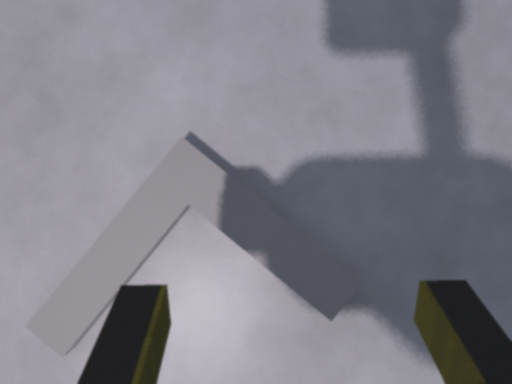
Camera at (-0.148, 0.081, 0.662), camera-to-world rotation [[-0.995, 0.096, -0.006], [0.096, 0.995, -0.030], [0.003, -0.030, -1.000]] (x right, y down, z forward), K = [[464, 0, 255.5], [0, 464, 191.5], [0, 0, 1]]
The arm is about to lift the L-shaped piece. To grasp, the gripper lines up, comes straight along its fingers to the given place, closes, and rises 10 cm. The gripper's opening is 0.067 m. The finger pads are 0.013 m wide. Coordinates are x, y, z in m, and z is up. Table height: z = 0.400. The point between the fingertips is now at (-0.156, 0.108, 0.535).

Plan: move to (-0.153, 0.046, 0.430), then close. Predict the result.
The fingers miss it, and close on air.
